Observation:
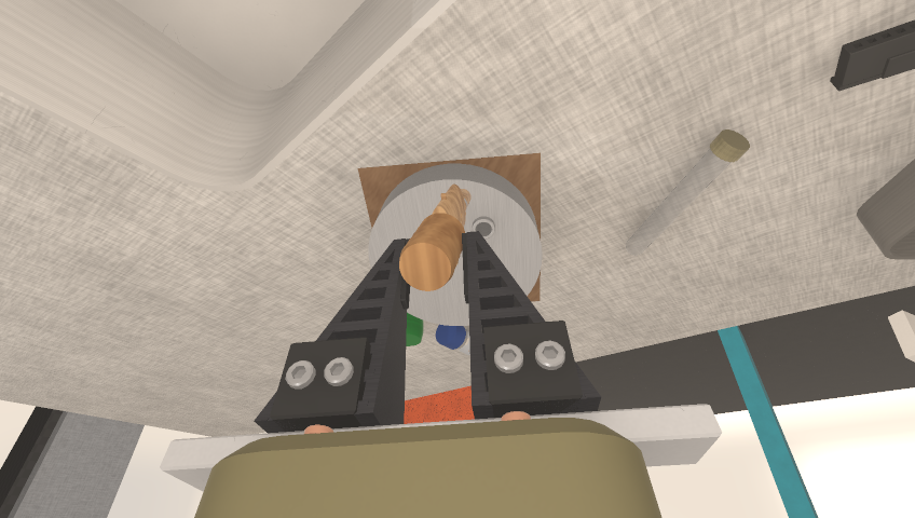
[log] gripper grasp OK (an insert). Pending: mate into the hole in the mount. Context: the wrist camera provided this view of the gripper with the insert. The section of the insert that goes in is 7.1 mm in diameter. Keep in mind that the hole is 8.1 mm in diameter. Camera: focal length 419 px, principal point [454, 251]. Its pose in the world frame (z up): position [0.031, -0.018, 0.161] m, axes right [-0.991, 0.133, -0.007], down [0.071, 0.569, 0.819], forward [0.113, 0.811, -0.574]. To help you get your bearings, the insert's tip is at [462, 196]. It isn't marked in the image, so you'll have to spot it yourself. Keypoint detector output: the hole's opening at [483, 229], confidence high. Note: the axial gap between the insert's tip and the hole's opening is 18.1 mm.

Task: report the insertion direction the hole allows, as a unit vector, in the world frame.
[0.01, 0.40, -0.92]
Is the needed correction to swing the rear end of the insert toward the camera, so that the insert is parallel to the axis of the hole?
no
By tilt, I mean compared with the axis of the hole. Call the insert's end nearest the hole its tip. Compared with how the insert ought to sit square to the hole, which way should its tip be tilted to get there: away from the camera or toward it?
Toward it
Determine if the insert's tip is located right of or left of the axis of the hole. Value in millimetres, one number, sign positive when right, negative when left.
-10
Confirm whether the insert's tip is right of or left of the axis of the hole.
left
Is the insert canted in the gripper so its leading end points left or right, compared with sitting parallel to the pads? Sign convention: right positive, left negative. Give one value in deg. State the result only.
7
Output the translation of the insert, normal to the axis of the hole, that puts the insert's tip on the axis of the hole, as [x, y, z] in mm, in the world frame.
[-6.7, 24.5, 10.5]
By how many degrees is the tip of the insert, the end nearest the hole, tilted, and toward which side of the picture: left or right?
6° to the right
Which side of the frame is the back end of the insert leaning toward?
Left
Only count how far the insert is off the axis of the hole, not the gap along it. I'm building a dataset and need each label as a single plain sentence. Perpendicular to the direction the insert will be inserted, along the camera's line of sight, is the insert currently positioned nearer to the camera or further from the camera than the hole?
It is positioned nearer to the camera.
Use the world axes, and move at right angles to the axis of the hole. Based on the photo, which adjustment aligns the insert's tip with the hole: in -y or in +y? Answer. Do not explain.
+y
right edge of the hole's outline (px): [491, 229]
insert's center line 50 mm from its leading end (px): [440, 238]
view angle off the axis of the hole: 29 deg
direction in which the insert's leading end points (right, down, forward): [0.16, -0.38, 0.91]
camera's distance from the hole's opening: 20.7 cm
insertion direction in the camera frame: [0.05, -0.53, 0.85]
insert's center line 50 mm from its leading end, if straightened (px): [457, 261]
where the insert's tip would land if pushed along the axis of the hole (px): [464, 180]
